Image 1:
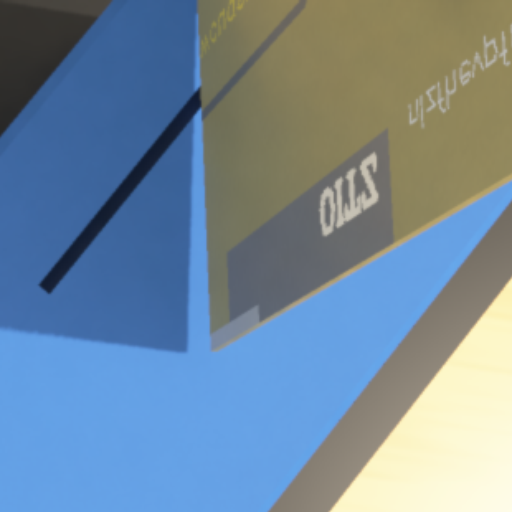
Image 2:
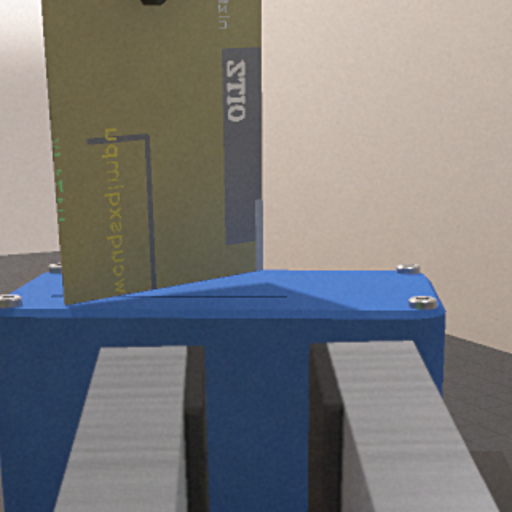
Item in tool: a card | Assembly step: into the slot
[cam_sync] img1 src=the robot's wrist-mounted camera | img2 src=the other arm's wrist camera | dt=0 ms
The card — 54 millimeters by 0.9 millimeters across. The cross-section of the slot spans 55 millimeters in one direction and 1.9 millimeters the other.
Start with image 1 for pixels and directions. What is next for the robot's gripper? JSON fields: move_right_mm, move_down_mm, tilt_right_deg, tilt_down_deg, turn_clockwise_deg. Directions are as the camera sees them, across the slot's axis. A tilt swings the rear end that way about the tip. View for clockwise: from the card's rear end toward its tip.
{"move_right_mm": -3.9, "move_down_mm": -2.7, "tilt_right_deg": 4, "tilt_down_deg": 3, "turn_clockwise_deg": 39}
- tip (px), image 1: [205, 149]
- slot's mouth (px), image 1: [172, 131]
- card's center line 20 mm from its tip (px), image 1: [260, 92]
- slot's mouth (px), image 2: [168, 296]
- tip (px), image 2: [169, 286]
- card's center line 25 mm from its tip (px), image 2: [164, 178]
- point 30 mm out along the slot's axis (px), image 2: [163, 162]
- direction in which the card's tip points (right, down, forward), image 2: [0.02, 0.93, 0.36]
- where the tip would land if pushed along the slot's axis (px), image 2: [169, 292]
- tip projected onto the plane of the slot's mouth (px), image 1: [201, 152]

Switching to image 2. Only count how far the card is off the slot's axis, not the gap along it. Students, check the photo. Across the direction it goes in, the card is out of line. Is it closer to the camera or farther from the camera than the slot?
Farther

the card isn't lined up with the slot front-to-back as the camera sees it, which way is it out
back, away from the camera
